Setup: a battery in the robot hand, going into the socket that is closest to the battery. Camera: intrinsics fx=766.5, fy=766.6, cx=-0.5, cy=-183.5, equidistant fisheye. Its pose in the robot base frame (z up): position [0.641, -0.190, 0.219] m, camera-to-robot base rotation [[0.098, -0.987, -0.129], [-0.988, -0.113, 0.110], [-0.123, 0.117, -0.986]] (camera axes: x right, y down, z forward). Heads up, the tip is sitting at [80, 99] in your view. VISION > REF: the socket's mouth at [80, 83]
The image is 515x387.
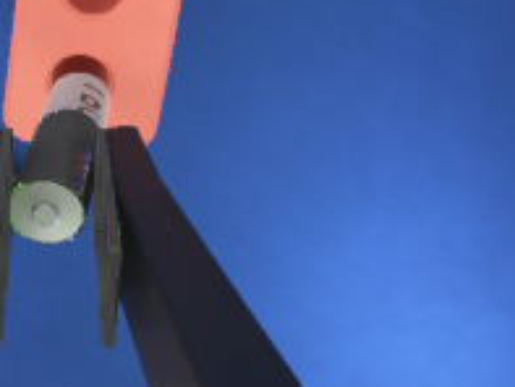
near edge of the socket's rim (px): [81, 56]
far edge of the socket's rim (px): [78, 110]
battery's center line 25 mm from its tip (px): [65, 148]
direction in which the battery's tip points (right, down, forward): [0.21, -0.05, 0.98]
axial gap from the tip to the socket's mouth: 10.0 mm
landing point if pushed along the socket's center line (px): [81, 81]
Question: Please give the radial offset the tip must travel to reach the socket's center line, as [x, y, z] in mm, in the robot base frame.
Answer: [-0.8, 0.1, 0.0]
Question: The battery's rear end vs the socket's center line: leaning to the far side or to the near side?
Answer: near side
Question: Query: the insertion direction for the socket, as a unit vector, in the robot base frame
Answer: [0.00, 0.00, -1.00]
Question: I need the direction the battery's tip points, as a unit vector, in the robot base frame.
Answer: [-0.05, -0.10, -0.99]
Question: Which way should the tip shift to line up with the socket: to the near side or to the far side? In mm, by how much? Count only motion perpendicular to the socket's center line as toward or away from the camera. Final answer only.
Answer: 0.8 mm to the far side
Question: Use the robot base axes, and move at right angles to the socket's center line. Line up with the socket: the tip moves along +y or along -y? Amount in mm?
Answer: 0.1 mm +y
